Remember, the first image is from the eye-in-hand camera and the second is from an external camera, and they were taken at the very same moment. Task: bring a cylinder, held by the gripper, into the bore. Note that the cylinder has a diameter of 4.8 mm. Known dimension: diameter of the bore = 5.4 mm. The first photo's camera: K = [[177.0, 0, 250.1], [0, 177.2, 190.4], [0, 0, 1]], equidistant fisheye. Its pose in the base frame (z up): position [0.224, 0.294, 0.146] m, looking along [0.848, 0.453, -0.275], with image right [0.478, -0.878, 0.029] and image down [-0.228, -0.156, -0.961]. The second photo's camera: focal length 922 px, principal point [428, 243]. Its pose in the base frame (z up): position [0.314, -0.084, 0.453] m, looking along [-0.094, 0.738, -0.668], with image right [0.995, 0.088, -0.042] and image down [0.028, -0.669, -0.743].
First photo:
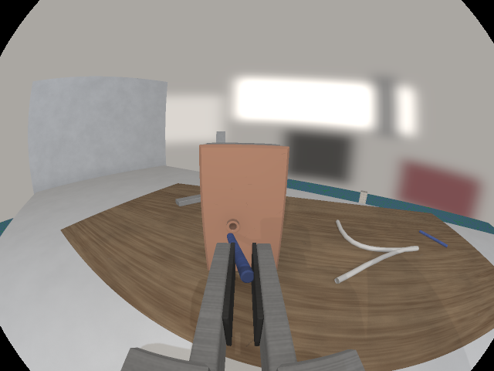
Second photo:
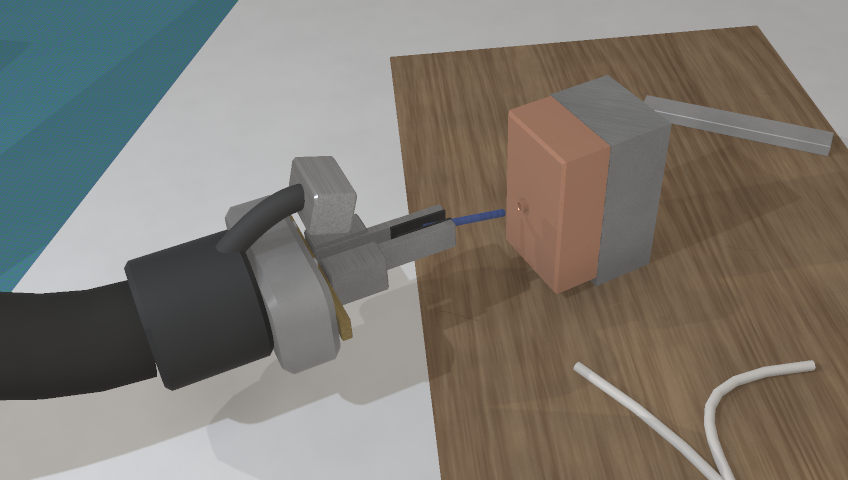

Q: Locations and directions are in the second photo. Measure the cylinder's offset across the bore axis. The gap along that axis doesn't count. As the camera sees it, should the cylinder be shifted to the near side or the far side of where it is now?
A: the near side
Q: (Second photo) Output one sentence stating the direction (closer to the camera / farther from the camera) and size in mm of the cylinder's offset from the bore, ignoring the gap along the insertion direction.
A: The cylinder is 2 mm farther from the camera.
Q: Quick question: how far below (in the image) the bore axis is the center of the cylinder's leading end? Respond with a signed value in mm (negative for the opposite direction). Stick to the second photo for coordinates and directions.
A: 0
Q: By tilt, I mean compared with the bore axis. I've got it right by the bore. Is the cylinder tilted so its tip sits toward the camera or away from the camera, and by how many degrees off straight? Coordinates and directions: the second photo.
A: Tip away from the camera, 18°
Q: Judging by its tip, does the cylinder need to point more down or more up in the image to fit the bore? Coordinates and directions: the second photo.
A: up
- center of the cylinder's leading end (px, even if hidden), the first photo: [230, 236]
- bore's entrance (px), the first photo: [232, 226]
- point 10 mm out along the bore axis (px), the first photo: [232, 233]
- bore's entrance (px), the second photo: [519, 206]
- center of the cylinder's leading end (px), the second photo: [503, 212]
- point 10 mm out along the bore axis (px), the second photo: [505, 211]
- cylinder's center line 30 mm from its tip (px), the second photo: [466, 219]
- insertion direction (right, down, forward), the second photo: [0.88, -0.34, 0.32]
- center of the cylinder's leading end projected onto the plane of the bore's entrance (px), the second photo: [518, 207]
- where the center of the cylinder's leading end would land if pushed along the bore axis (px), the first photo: [230, 228]
